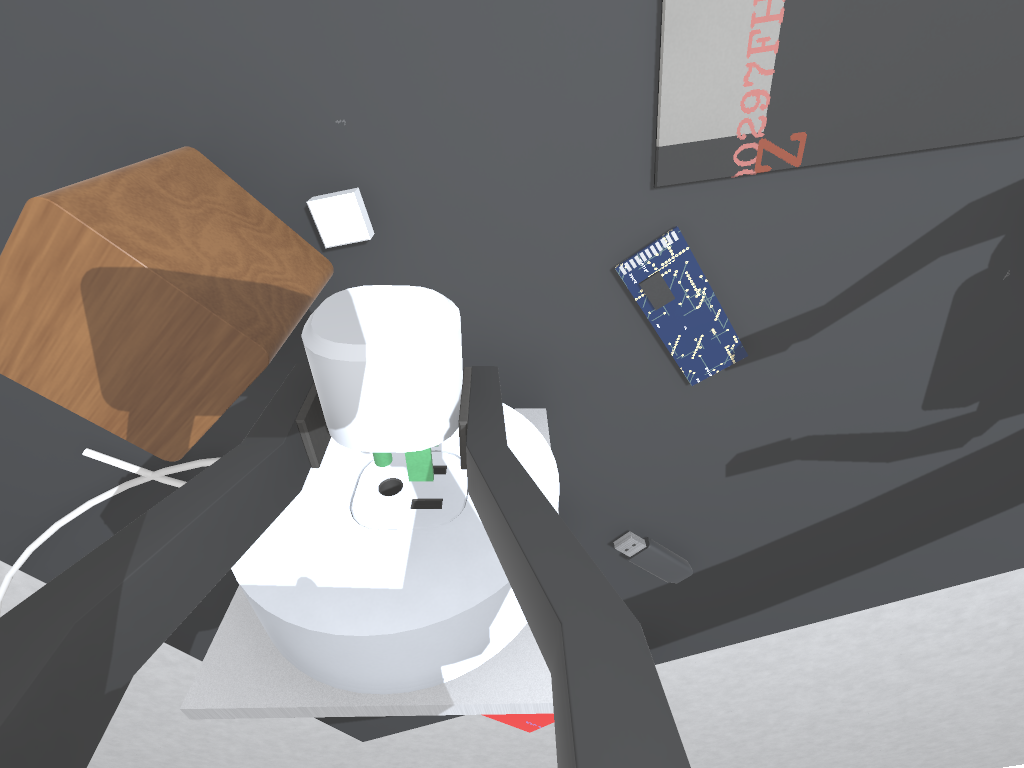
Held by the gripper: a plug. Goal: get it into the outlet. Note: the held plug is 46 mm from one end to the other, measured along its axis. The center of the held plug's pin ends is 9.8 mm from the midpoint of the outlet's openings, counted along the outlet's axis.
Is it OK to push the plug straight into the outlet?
Not yet. Swing the plug's back end 3° farther from the camera, pivoting on its tip. Then push it straight in.
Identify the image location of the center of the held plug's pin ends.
(405, 461)
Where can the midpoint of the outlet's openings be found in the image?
(411, 486)
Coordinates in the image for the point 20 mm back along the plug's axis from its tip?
(397, 405)
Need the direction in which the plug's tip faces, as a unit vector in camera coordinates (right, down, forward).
[-0.03, 0.78, 0.63]
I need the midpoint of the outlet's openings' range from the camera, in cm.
14.2 cm
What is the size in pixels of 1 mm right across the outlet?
3.6
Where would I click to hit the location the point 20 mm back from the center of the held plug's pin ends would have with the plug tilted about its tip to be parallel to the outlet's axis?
(395, 403)
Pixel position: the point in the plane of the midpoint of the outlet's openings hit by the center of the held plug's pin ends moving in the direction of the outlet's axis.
(410, 487)
